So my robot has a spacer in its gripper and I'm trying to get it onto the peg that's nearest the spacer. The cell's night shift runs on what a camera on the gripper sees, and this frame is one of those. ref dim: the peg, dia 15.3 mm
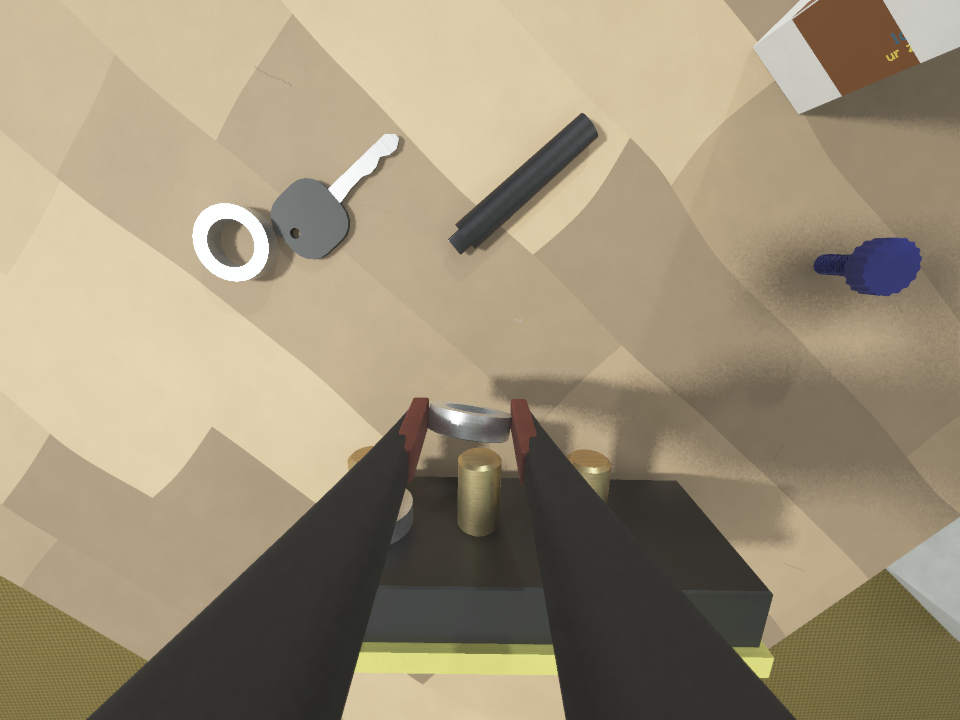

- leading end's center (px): (467, 432)
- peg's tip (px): (479, 456)
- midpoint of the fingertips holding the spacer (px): (469, 411)
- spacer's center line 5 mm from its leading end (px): (470, 417)
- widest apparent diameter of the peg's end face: 36 px
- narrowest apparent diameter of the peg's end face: 18 px
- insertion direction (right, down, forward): [-0.02, 0.96, 0.27]
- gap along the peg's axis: 9.8 mm
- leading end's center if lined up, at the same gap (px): (480, 430)
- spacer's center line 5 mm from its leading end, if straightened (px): (467, 418)
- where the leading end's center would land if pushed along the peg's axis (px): (467, 458)
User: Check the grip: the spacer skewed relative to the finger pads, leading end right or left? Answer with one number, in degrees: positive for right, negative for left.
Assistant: -8.7
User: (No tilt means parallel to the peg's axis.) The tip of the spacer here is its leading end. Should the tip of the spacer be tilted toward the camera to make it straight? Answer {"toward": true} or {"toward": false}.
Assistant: {"toward": false}
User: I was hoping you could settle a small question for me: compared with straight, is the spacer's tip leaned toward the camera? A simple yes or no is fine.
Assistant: Yes
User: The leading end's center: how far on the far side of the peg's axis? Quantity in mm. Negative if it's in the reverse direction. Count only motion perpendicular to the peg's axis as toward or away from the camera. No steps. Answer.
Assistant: -1.5
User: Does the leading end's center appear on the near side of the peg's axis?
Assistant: yes
